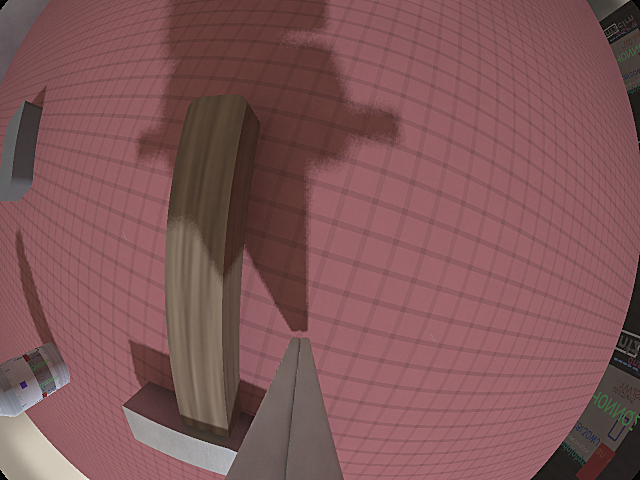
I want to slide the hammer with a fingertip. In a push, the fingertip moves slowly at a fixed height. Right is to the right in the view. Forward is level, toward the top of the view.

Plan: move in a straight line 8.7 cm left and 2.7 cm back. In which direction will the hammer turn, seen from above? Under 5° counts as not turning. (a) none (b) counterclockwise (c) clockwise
b
